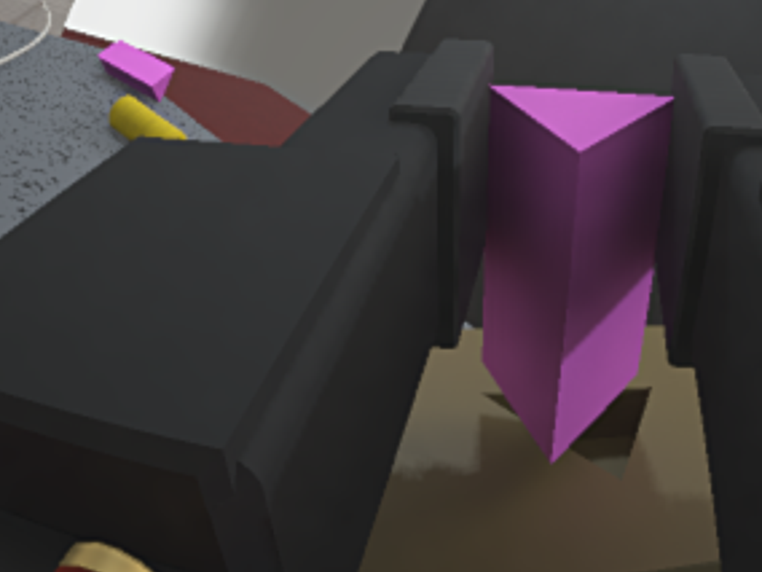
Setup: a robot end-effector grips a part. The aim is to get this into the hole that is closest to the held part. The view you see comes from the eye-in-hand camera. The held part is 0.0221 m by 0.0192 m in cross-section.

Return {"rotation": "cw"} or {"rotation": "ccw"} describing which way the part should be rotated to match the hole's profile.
{"rotation": "ccw"}

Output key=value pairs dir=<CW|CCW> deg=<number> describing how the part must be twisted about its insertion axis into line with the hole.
dir=CCW deg=17

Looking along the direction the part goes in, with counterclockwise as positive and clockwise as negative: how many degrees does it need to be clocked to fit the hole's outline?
17°

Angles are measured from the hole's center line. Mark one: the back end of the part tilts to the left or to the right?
left

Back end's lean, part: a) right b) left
b

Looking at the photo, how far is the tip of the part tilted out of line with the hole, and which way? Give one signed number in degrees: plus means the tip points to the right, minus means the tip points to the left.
2°

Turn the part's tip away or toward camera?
toward

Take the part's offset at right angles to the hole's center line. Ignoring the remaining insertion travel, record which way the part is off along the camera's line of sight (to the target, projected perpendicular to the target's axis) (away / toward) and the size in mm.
Toward, 4.9 mm

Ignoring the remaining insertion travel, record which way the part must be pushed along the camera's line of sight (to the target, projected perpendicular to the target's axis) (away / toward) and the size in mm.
Away, 4.9 mm

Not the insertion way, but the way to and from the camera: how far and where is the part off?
4.9 mm too close to the camera

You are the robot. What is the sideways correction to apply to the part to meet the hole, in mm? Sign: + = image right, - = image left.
+4.3 mm
